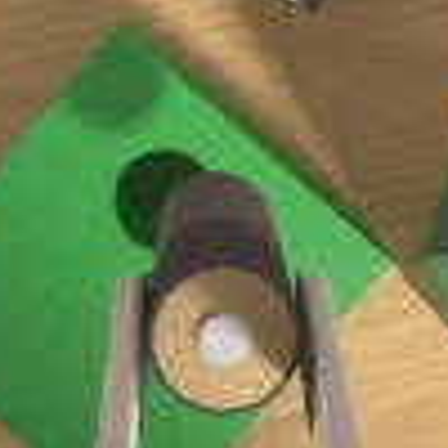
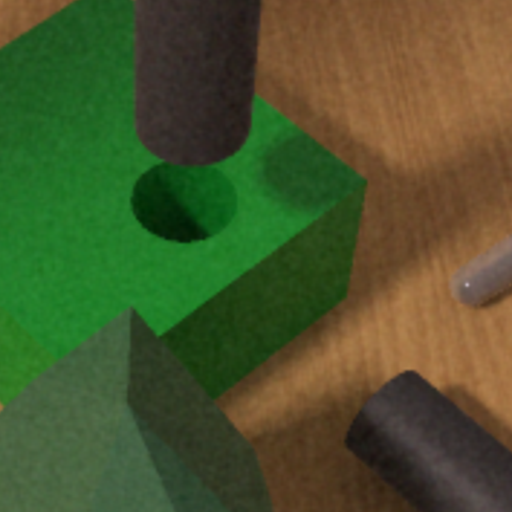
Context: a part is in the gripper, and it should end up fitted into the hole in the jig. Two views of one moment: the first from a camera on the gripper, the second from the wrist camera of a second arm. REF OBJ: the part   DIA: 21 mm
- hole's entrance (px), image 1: (164, 200)
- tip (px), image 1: (216, 227)
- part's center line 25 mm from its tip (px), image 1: (218, 260)
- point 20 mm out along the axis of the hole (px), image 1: (162, 220)
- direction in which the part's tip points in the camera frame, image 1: [0.00, -0.02, 1.00]
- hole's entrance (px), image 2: (184, 200)
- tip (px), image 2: (192, 123)
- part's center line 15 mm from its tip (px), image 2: (195, 66)
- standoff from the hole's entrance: 35 mm
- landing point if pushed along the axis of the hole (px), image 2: (187, 240)
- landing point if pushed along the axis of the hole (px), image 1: (213, 192)
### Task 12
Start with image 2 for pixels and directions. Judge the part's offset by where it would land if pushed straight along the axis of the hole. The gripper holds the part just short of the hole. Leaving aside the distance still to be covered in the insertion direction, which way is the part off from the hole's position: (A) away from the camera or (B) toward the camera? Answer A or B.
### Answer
B
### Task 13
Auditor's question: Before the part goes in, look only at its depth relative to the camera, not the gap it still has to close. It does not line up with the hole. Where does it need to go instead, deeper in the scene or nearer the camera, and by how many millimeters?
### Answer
Deeper in the scene, 10 mm
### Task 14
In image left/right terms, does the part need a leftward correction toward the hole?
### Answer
Yes
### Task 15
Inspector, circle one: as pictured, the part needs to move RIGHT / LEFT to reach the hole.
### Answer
Left
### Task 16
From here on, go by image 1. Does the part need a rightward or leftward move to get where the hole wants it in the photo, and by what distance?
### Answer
Leftward, 10 mm
